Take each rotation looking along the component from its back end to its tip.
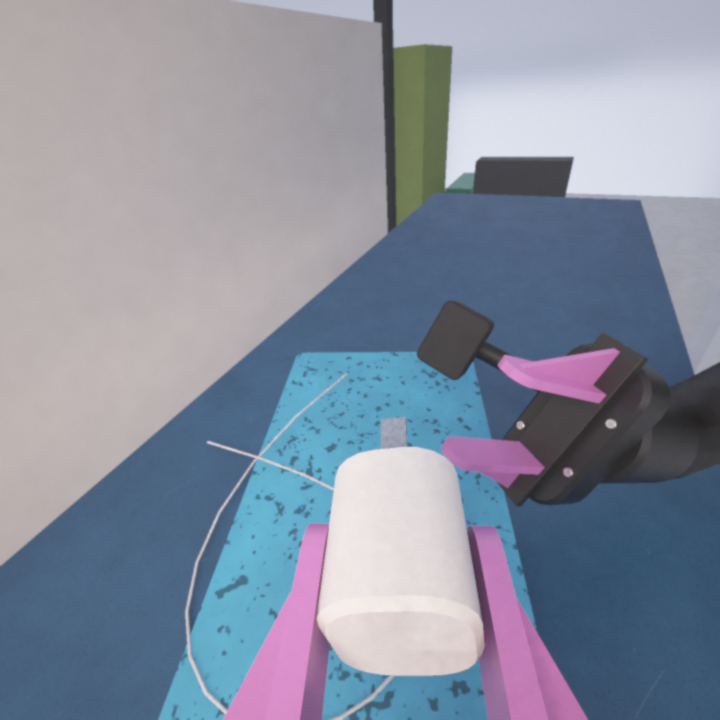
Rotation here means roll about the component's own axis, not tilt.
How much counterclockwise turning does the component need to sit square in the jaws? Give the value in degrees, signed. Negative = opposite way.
-8.1
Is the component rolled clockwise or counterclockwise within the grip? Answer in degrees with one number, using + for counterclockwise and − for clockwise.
8.1
